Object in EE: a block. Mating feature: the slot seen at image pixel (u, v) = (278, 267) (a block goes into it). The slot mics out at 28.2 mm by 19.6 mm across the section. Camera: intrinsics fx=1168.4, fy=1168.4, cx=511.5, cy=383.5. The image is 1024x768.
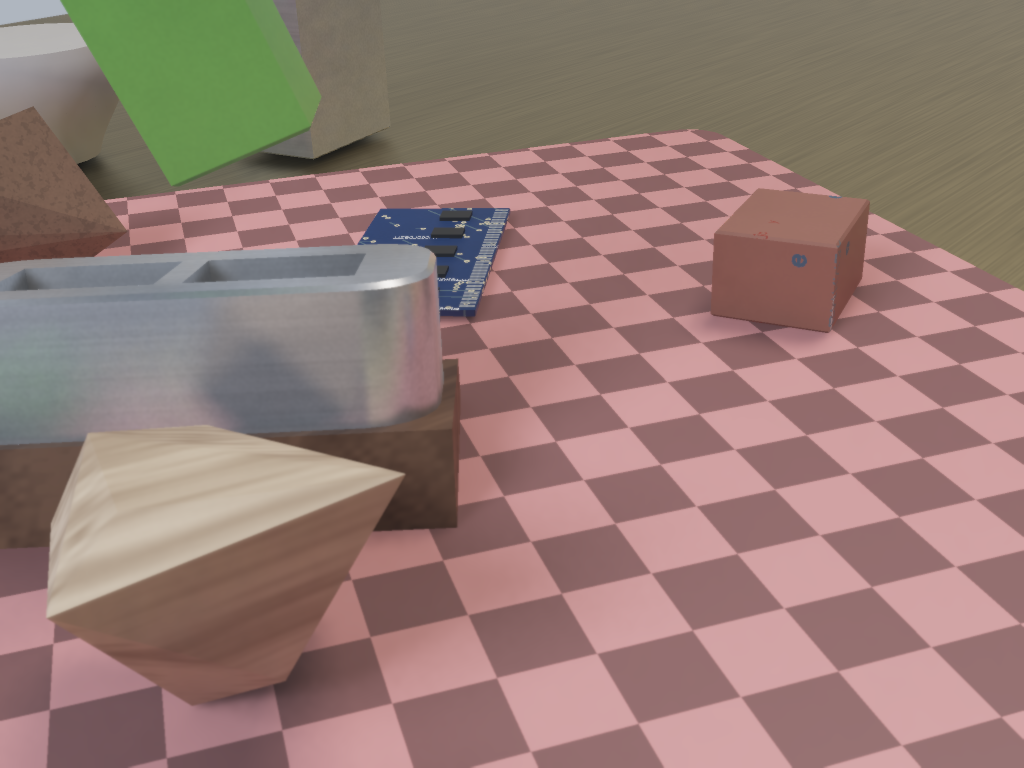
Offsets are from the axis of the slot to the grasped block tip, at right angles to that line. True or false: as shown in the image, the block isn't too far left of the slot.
False

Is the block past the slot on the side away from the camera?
No

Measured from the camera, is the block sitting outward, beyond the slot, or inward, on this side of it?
Inward

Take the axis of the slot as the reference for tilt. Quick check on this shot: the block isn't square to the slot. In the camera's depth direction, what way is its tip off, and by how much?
Away from the camera, 9°

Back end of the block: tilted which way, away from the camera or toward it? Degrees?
Toward the camera, 9°

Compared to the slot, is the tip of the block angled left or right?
Right.

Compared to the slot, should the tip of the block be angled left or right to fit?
Left.

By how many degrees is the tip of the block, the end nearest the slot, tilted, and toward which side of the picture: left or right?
23° to the right
